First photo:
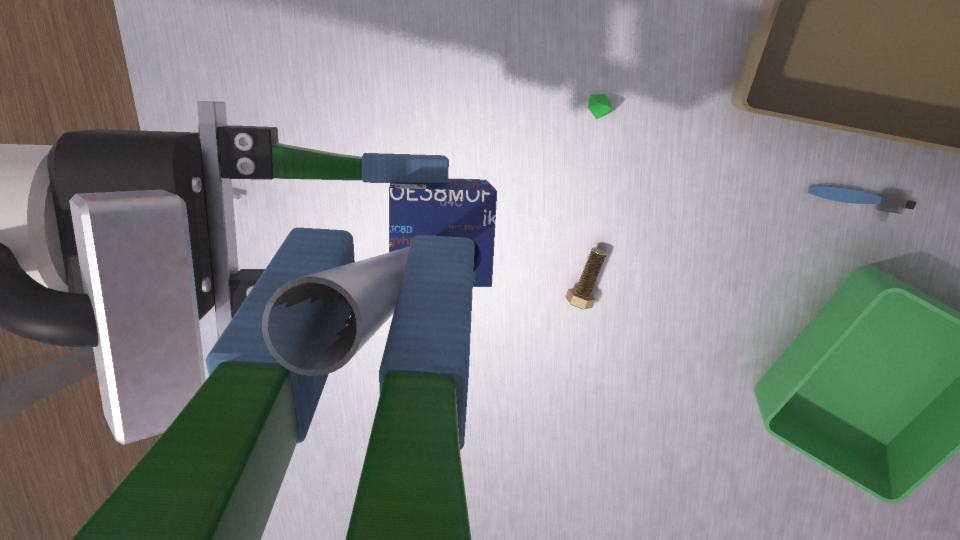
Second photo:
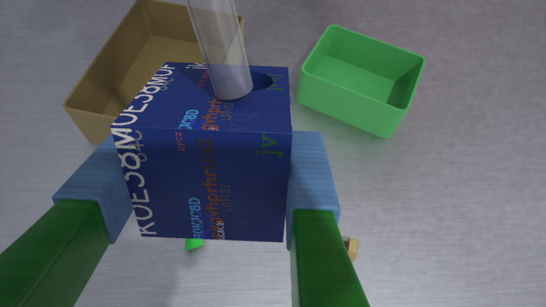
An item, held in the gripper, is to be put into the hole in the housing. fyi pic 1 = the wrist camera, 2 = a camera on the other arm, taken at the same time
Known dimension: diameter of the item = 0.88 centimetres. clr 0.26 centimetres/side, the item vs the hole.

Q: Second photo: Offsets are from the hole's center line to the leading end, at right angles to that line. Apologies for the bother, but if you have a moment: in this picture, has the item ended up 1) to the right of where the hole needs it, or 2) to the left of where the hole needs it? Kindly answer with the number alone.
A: 2
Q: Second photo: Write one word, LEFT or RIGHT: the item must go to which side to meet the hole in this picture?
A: RIGHT
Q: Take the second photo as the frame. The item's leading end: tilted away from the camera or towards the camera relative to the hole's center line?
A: away
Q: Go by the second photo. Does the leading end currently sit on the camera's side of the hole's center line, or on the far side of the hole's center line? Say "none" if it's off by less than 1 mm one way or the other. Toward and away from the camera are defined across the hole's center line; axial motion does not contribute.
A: camera's side
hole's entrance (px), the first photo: (461, 257)
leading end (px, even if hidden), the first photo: (432, 253)
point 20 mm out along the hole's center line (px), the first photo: (467, 273)
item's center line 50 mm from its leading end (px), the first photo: (419, 261)
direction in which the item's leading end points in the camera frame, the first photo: [-0.01, -0.08, 1.00]
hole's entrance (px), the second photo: (246, 80)
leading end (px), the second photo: (234, 89)
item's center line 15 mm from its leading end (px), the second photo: (215, 22)
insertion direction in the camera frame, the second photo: [-0.04, 0.82, 0.57]
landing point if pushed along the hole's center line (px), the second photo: (234, 97)
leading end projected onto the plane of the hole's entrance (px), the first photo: (432, 251)
